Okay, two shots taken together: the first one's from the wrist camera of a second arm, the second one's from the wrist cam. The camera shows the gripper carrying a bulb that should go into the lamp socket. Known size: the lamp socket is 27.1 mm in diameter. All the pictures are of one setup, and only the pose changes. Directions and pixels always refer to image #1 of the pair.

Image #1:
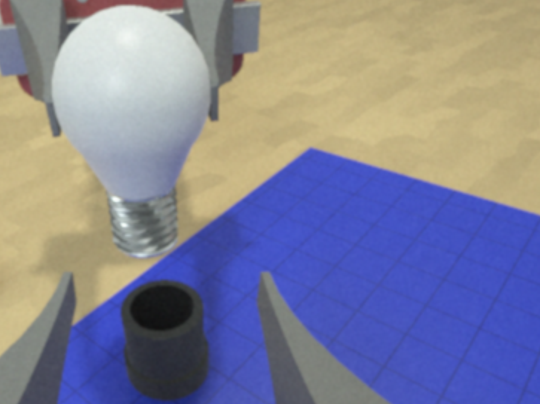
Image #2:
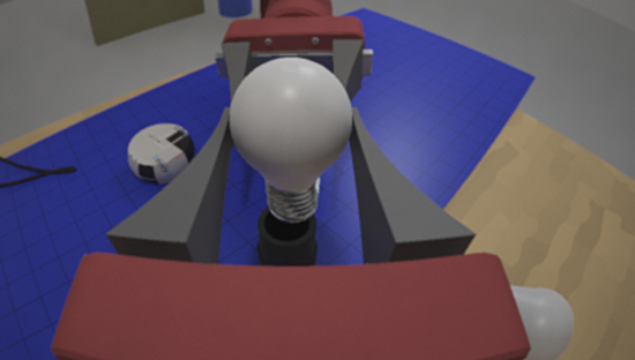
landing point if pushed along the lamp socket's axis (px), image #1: (152, 293)

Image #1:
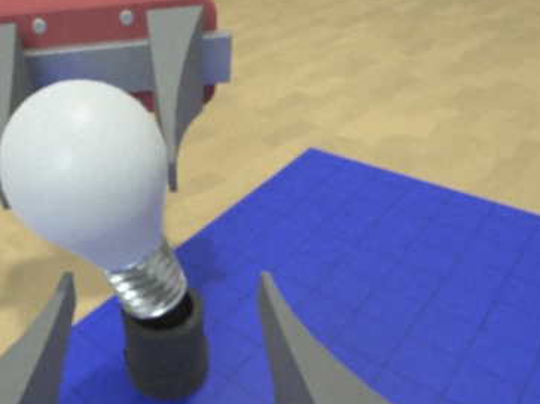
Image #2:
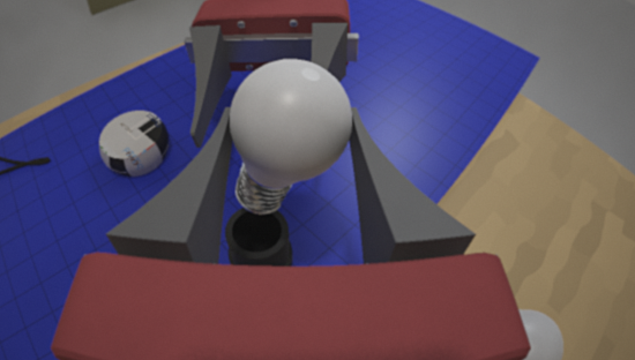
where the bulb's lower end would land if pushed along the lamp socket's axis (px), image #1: (159, 327)

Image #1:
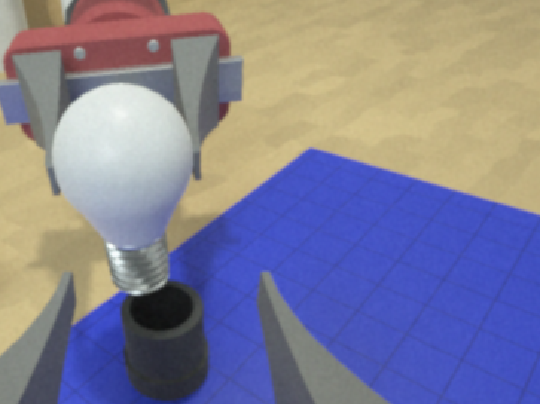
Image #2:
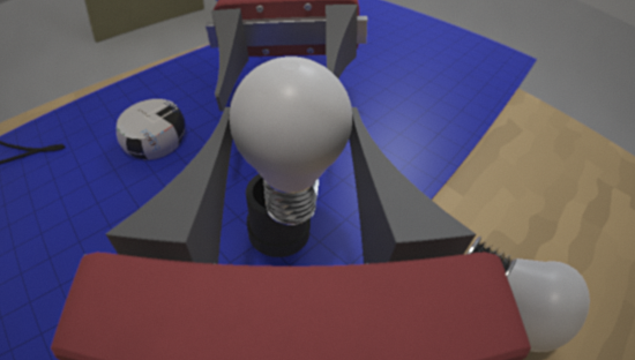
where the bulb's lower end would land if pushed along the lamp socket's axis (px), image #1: (141, 284)
